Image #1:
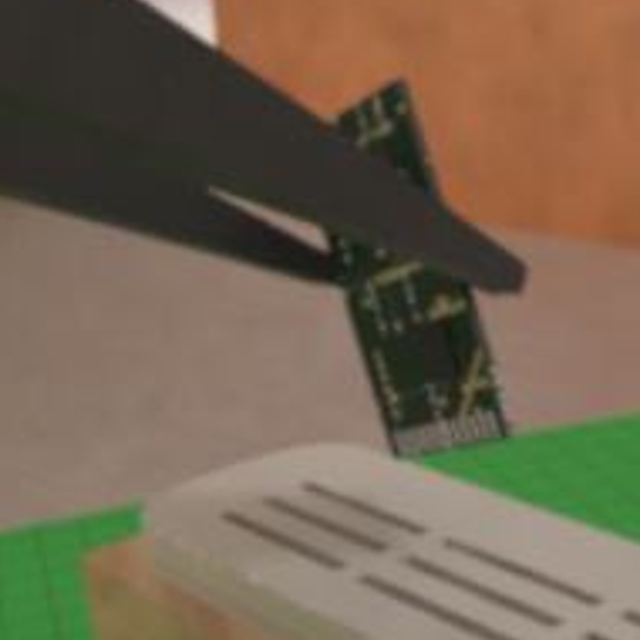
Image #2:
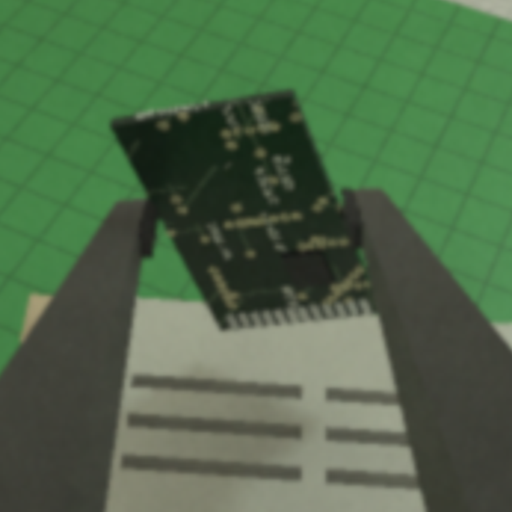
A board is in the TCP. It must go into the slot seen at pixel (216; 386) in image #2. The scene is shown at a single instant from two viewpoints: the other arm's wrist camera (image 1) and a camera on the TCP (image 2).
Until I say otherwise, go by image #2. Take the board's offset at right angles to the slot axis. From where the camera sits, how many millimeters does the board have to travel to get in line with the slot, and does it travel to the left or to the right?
12.2 mm, to the left

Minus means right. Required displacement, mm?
12.2 mm

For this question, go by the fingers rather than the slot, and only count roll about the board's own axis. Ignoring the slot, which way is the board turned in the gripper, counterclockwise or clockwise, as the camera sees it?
It's turned clockwise in the gripper.

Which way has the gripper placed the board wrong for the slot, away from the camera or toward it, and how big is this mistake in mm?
Away from the camera, 7.5 mm.

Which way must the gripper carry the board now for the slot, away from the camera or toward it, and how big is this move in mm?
Toward the camera, 7.5 mm.

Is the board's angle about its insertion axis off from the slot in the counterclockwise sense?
No.

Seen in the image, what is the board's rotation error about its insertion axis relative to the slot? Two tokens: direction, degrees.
clockwise 3

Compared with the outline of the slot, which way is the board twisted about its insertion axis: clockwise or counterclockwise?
It's twisted clockwise.

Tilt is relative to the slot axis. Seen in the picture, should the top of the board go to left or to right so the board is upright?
right

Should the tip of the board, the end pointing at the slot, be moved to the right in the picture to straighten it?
No

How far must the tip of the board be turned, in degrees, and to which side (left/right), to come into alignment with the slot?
21 degrees, left
